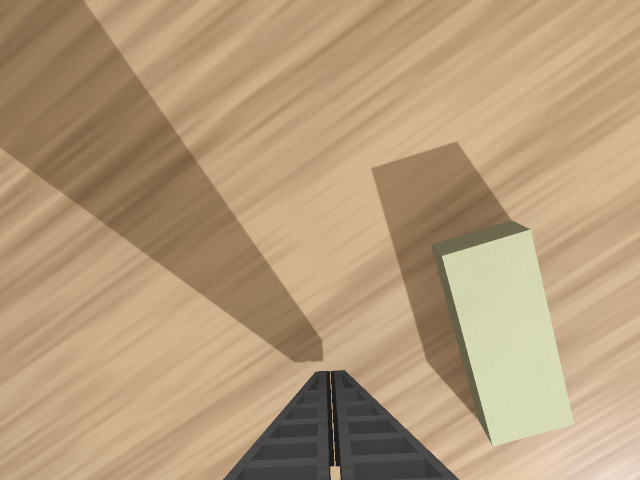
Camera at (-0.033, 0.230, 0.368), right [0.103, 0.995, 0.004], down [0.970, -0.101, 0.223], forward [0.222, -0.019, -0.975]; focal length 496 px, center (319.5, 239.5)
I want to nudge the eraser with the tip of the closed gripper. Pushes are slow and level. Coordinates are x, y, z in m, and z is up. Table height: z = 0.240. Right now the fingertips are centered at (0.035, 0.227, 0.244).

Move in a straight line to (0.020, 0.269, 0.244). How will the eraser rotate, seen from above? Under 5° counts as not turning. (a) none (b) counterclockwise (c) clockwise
c

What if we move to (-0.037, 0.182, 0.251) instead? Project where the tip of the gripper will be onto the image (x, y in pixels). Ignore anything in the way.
(108, 128)

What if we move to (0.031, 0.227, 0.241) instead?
(328, 361)
